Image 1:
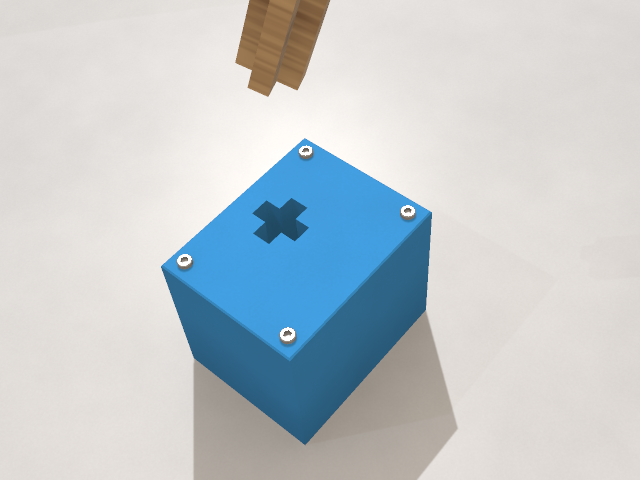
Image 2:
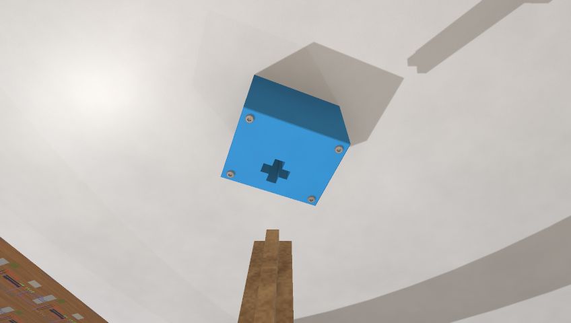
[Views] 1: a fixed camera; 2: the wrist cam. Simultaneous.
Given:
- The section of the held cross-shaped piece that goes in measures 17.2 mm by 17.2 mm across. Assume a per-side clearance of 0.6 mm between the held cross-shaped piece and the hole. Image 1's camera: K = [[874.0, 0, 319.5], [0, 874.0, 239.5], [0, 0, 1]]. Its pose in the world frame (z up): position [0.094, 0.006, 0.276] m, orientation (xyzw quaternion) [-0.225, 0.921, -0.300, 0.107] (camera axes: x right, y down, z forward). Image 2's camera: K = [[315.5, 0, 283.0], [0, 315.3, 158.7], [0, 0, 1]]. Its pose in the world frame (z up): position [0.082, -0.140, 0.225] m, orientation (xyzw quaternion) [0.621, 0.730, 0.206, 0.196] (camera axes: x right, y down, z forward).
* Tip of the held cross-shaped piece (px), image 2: (273, 246)
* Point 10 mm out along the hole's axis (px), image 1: (277, 200)
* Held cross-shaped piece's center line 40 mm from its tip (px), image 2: (267, 307)
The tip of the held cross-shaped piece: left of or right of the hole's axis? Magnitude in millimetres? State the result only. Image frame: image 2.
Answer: Right, 2 mm
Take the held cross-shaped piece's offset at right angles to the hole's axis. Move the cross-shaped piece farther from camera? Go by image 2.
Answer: Yes
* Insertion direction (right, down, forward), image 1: [0.06, 0.60, 0.80]
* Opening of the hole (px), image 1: (280, 220)
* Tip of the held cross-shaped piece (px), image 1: (270, 69)
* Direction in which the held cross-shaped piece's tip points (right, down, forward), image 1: [-0.23, 0.48, 0.84]
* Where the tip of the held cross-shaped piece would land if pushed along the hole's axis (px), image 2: (279, 164)
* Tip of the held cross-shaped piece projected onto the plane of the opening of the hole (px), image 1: (293, 230)
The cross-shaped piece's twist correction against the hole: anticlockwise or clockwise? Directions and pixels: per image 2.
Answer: The twist correction is clockwise.
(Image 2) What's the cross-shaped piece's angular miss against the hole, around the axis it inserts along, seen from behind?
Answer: 21 degrees counterclockwise
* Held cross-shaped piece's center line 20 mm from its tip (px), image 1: (285, 14)
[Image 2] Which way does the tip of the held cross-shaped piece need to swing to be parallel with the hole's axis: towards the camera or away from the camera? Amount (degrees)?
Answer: Towards, 18 deg
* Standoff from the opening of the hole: 67 mm
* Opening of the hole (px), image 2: (275, 171)
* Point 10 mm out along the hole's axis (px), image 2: (274, 180)
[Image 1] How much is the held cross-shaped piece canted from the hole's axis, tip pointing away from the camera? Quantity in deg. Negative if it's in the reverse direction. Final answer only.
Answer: 10
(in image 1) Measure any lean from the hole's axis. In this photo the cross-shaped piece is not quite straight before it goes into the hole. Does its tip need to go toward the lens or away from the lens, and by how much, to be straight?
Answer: Toward the lens, 10°
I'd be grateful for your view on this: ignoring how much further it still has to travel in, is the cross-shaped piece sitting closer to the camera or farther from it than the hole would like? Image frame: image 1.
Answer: closer
